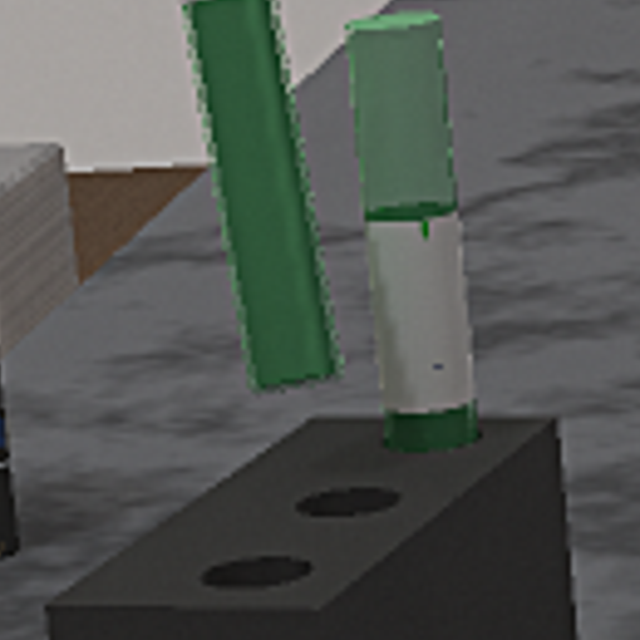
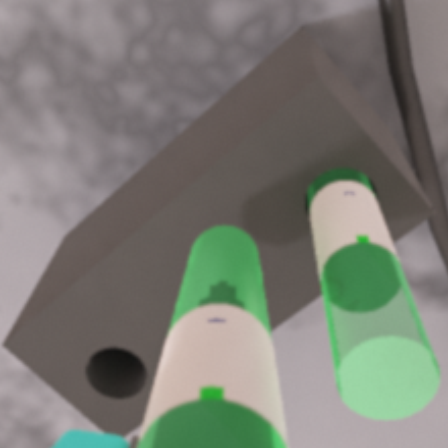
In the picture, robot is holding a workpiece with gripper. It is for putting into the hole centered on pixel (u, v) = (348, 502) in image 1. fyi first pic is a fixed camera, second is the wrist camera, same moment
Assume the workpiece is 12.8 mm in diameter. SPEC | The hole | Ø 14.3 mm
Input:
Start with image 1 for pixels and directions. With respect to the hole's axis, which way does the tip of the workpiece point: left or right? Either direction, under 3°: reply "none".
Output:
right

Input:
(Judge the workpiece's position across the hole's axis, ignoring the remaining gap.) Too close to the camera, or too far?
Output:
Too far.

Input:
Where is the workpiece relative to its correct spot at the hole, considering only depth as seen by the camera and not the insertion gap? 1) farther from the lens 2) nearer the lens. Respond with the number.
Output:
1

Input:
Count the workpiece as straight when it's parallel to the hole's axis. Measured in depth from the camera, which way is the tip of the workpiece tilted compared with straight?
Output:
Toward the camera

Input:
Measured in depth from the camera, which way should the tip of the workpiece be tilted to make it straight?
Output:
Away from the camera
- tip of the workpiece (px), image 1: (297, 387)
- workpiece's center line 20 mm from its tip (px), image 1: (271, 241)
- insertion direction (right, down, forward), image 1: [0.10, 0.98, 0.19]
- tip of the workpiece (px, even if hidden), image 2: (224, 257)
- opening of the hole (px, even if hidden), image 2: (221, 293)
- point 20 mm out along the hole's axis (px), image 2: (215, 346)
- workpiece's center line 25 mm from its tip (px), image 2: (222, 293)
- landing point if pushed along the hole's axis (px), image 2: (227, 229)
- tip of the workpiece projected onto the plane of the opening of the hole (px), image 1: (307, 479)

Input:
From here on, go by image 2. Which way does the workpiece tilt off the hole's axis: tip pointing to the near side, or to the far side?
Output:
far side

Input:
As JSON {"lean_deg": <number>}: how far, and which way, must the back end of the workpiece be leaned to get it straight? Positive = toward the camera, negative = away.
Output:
{"lean_deg": -14}
